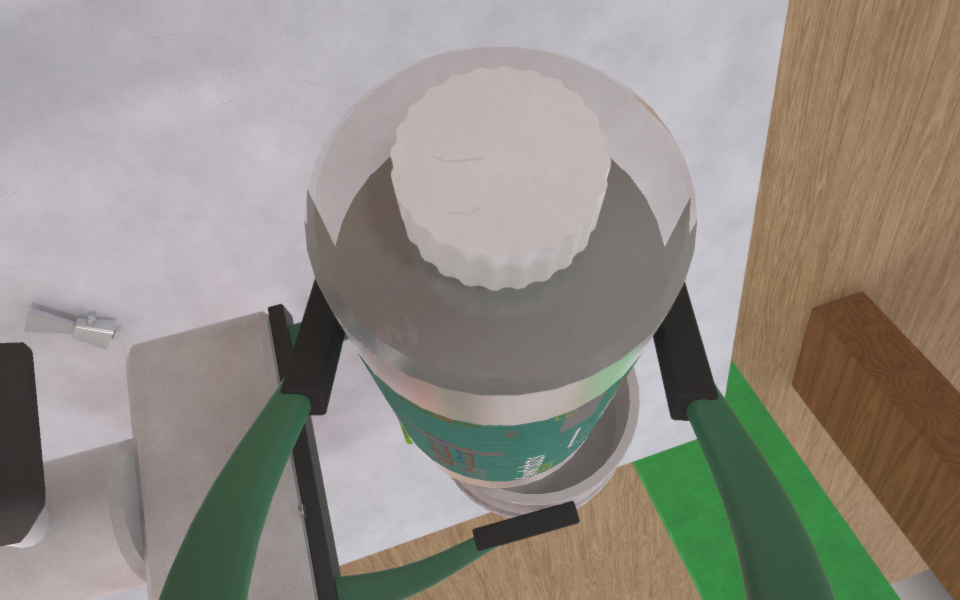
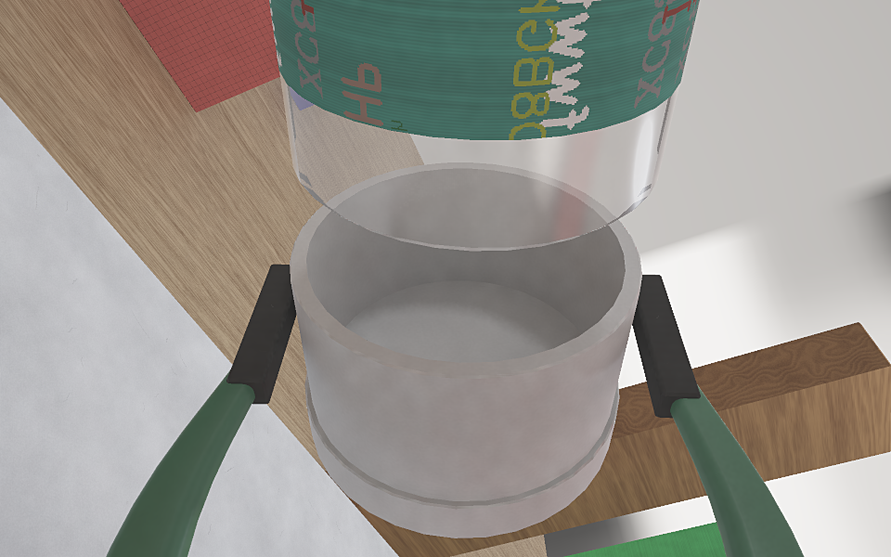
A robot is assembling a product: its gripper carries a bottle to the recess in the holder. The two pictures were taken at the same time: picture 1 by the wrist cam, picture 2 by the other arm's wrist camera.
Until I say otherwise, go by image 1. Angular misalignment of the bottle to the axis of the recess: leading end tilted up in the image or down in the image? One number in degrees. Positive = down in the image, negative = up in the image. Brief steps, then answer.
Leading end at (497, 386)
50 mm back along its center line: (498, 336)
If it were straight, that would be at (493, 336)
The difference has a component of 0.0 px down in the image
At about 3.89 px/mm, that's 0.0 / 3.89 = 0.0 mm
Its back end leans asin(0.0 / 50) = 0° that way
=> 0

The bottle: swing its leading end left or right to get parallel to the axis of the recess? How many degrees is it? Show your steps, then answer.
Leading end at (497, 386)
50 mm back along its center line: (498, 336)
If it were straight, that would be at (493, 336)
The difference has a component of 4.6 px right
At about 4.08 px/mm, that's 4.6 / 4.08 = 1.1 mm
Its back end leans asin(1.1 / 50) = 1° that way, so its leading end points left
=> 1° right

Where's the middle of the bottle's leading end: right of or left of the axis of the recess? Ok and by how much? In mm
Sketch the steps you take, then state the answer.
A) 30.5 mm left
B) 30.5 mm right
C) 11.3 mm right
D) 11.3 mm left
Leading end at (497, 386), recess at (531, 394)
Gap along the axis ≈ 29.6 mm
Pushed straight in, it lands at (499, 406)
Its miss has a component of 32.7 px left
Scale that way ≈ 2.89 px/mm
Offset = 32.7 / 2.89 = 11.3 mm
=> D

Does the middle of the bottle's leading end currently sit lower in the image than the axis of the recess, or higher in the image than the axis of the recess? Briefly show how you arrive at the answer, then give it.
Leading end at (497, 386), recess at (531, 394)
Gap along the axis ≈ 29.6 mm
Pushed straight in, it lands at (499, 406)
Its miss has a component of 11.9 px down in the image
Scale that way ≈ 2.84 px/mm
Offset = 11.9 / 2.84 = 4.2 mm
=> lower
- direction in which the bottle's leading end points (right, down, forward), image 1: [0.02, 0.35, 0.94]
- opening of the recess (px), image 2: (465, 248)
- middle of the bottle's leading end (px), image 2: (474, 153)
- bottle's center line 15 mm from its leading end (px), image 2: (477, 69)
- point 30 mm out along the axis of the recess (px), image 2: (468, 119)
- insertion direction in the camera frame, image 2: [0.00, 0.77, 0.63]
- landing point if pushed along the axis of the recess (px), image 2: (469, 284)

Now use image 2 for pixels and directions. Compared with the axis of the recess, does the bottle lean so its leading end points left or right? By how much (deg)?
0°

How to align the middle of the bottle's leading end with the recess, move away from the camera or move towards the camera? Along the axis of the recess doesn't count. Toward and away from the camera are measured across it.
away
